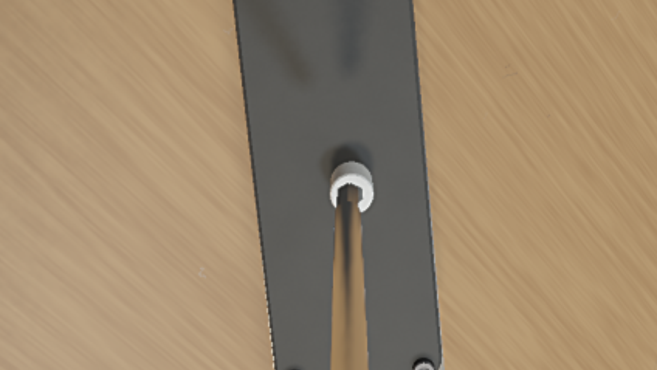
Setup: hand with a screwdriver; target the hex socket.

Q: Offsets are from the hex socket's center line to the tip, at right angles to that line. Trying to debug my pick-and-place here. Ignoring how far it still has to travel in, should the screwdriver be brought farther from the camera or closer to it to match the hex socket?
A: Farther
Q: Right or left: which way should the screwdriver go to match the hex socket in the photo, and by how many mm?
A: Right, 1 mm
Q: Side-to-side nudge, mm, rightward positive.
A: 1 mm
